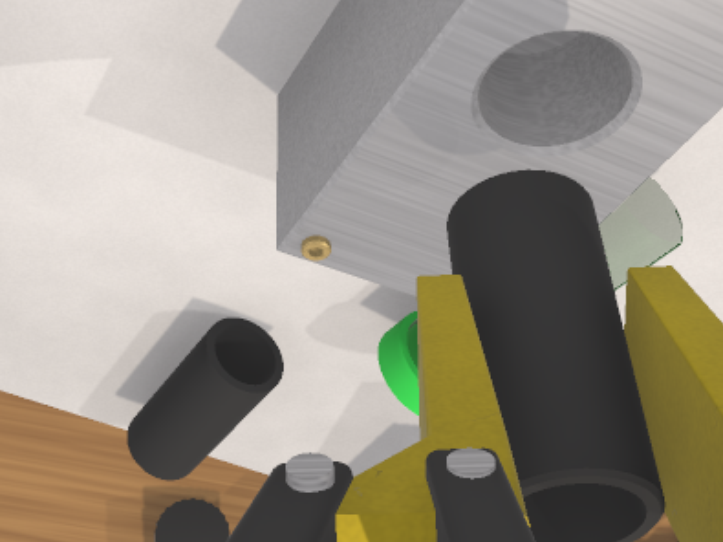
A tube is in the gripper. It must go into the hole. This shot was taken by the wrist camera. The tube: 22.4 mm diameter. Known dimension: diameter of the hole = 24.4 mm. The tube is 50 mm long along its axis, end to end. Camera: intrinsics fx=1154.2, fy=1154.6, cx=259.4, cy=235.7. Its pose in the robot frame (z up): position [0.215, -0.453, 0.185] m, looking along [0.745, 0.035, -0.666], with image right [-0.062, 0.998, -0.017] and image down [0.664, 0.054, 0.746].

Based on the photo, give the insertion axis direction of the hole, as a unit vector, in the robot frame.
[0.00, 0.00, -1.00]
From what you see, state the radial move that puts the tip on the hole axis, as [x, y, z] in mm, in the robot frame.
[-8.5, 6.5, 0.0]
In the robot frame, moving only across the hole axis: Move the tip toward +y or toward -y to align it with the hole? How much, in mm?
+y, 6.5 mm
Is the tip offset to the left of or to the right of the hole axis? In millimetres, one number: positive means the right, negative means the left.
-9.1
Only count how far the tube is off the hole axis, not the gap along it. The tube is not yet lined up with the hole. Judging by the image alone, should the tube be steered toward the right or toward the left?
Toward the right
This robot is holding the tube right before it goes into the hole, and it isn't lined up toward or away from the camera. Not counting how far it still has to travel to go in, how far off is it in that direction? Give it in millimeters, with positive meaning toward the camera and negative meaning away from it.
-5.5 mm
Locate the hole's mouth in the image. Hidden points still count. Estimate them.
x=555, y=96
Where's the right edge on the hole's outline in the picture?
x=634, y=79
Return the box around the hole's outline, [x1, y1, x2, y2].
[479, 36, 634, 151]
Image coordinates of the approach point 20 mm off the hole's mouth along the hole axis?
x=576, y=186
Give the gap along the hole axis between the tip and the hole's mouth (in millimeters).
19.7 mm
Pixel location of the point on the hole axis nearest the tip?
x=576, y=185
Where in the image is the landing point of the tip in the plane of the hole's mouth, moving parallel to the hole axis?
x=504, y=133
